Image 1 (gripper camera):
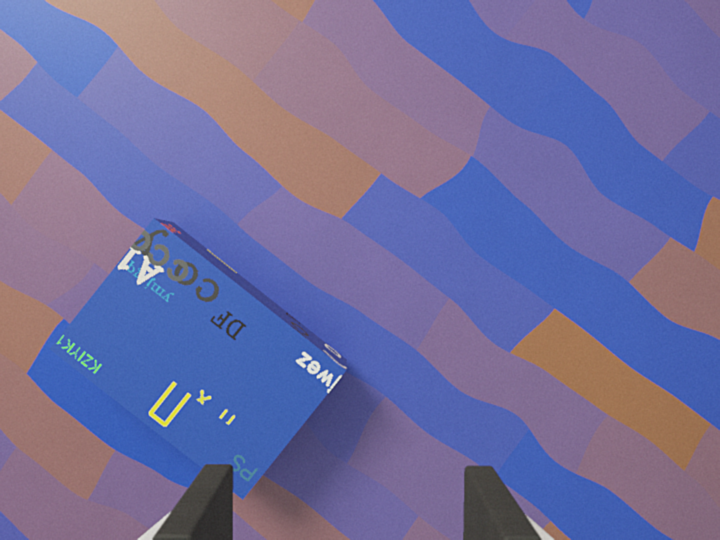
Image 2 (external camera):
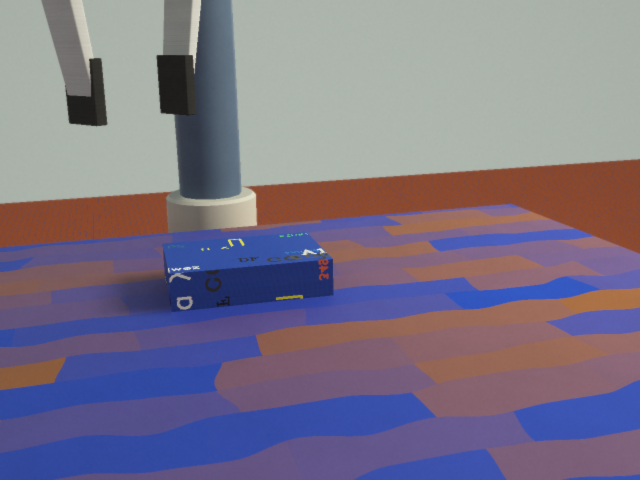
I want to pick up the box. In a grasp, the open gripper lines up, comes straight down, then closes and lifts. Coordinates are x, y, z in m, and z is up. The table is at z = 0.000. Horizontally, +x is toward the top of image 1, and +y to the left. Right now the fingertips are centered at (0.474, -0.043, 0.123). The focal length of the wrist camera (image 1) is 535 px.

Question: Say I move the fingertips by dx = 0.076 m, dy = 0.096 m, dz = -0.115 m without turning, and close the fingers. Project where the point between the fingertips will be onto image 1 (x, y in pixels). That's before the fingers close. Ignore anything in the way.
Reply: (147, 241)

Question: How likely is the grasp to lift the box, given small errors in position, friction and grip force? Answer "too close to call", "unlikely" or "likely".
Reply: unlikely
